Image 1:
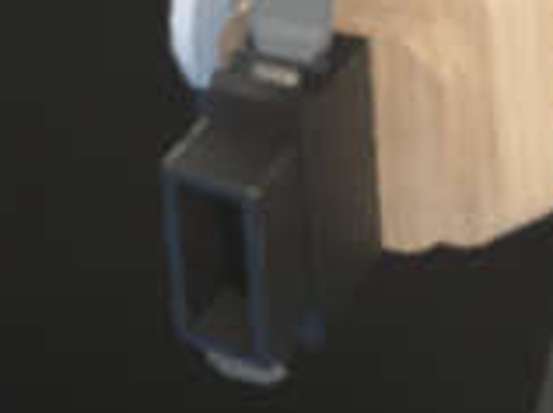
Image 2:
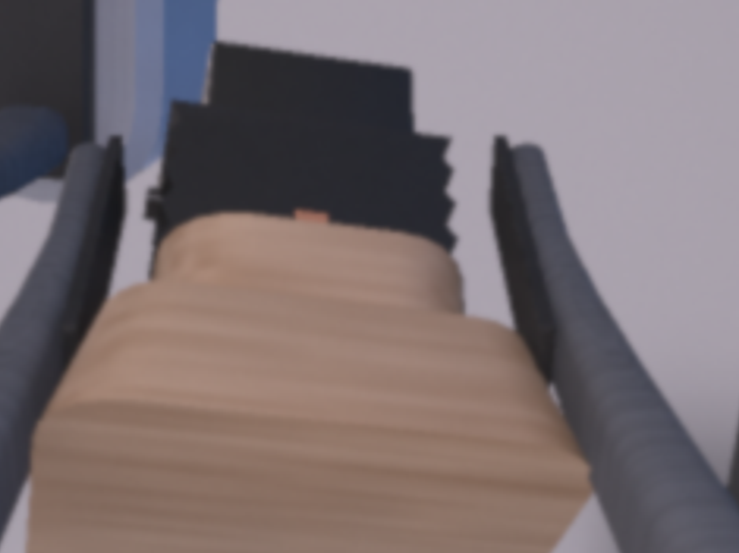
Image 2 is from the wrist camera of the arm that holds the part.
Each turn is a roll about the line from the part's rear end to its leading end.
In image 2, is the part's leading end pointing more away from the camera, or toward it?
Away
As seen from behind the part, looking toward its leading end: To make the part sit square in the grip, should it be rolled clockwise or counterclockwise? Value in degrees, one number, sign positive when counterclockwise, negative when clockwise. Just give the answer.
+10
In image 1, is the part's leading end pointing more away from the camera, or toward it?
Toward
